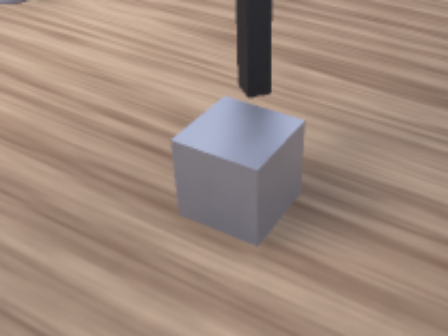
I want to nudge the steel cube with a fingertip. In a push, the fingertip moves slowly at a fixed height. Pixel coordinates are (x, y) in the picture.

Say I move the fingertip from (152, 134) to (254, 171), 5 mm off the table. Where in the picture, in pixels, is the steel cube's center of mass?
(240, 168)

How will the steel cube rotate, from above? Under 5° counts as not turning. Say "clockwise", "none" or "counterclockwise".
clockwise
